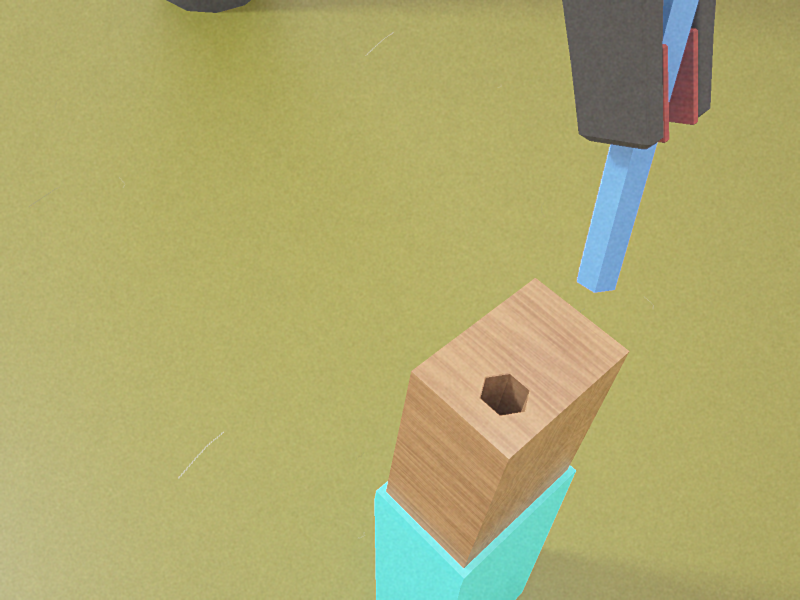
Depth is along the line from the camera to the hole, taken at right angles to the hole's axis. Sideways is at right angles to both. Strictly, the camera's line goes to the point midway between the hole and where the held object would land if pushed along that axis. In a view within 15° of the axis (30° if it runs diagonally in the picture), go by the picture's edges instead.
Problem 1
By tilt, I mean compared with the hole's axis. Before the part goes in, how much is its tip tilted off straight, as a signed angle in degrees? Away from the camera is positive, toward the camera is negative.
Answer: -6.6°

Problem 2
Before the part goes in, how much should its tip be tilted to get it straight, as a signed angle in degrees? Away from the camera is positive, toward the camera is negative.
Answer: +6.6°

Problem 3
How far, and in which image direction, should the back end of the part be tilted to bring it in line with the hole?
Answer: 6.1° to the right

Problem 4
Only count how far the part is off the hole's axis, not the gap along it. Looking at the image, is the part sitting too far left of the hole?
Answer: No

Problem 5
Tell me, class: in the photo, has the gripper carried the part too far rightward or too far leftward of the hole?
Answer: It has carried it too far rightward.

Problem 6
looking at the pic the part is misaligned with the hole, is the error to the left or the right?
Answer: to the right

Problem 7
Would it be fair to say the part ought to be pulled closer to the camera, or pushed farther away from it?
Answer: pulled

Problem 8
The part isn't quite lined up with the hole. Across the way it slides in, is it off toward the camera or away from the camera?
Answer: away
